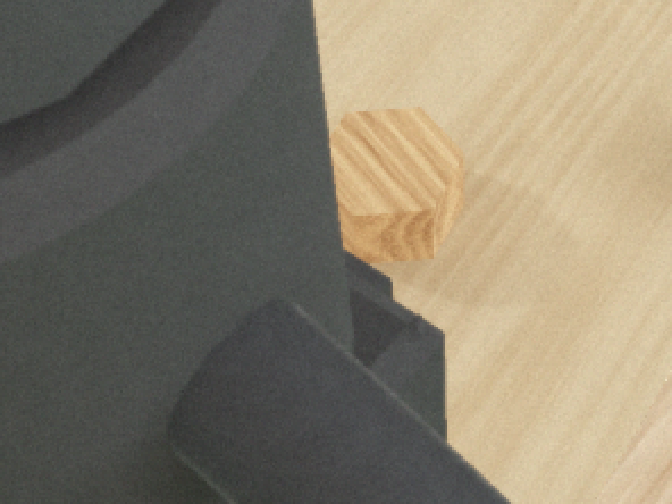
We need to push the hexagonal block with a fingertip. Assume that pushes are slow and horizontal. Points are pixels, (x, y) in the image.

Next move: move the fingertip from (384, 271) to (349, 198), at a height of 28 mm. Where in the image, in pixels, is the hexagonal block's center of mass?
(389, 185)

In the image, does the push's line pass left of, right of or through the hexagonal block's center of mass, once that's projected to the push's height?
Left of it

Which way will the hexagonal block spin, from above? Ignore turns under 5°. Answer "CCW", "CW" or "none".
CW
